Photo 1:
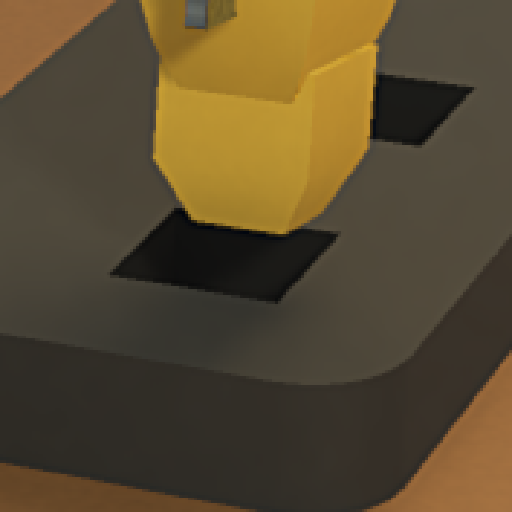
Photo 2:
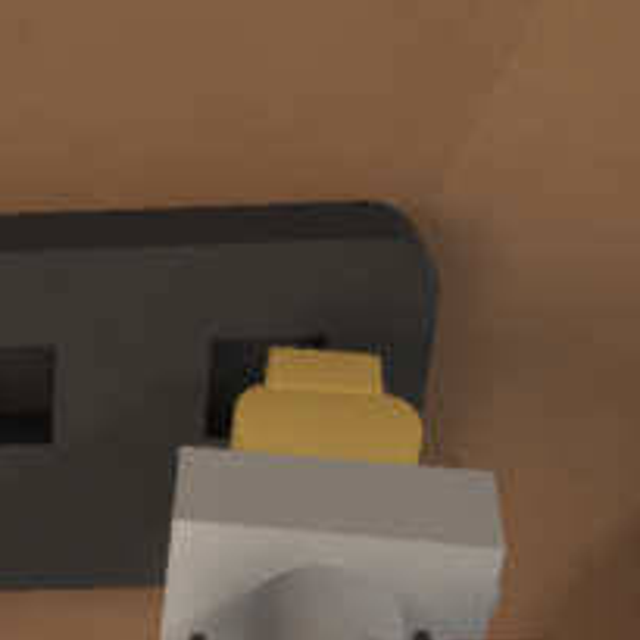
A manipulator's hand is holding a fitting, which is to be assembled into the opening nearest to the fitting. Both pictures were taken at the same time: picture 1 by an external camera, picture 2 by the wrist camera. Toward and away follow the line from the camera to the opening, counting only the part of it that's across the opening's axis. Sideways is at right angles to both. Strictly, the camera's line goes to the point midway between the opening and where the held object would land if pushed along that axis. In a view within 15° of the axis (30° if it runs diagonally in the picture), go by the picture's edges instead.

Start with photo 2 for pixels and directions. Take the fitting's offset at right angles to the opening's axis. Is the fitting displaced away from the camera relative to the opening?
No

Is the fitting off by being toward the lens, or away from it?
Toward the lens, 1.7 mm.

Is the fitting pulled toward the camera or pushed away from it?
pulled

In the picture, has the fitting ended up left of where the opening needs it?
No

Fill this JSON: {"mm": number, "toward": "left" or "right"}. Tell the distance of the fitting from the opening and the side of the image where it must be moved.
{"mm": 4.2, "toward": "left"}

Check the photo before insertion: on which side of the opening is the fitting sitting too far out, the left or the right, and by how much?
The right, 4.2 mm

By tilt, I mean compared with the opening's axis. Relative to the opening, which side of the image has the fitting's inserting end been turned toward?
Right

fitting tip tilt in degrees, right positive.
8.7

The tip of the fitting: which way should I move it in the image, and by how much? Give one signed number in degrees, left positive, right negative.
8.7°
